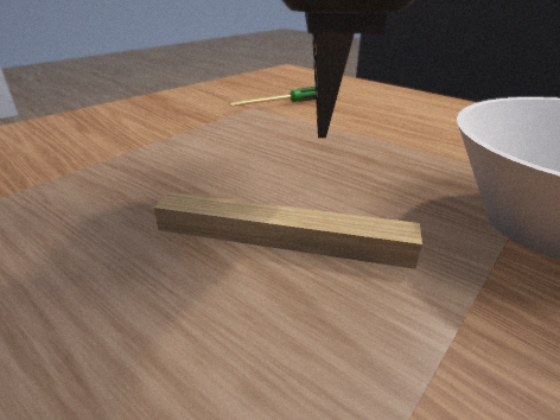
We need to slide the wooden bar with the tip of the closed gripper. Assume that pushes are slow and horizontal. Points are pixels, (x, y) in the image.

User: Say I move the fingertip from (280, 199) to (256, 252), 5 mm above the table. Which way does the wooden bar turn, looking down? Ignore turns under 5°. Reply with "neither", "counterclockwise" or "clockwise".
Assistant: counterclockwise
